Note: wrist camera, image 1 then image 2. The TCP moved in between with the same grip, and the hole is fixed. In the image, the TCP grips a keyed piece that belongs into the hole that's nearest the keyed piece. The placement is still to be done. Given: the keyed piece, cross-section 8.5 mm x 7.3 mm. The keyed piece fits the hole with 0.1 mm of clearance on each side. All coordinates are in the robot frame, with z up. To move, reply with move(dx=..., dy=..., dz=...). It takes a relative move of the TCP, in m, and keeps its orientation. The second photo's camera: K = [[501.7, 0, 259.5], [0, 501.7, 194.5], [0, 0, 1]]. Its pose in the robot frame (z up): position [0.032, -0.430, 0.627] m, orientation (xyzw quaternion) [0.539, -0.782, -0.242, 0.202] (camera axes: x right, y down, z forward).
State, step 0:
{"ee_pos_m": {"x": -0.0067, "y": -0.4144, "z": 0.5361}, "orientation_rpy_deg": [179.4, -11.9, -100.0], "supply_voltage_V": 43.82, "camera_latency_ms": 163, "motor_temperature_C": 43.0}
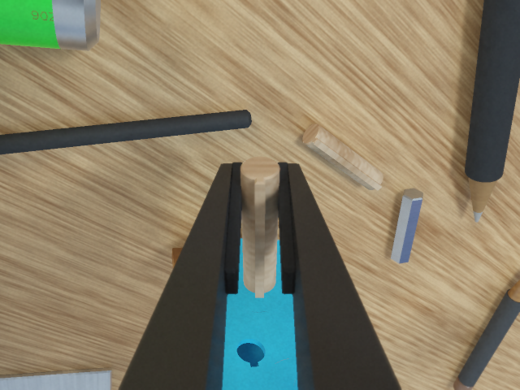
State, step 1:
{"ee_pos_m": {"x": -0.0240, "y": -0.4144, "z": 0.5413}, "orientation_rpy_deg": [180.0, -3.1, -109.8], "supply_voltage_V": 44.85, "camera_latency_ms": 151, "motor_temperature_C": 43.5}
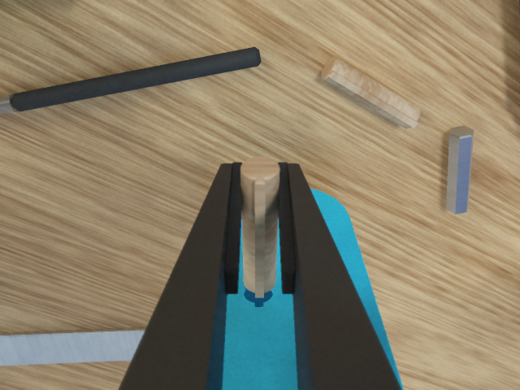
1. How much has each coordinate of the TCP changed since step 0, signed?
{"x": -0.0173, "y": 0.0000, "z": 0.0052}

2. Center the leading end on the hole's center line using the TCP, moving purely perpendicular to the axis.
move(dx=0.0000, dy=0.0000, dz=-0.0063)
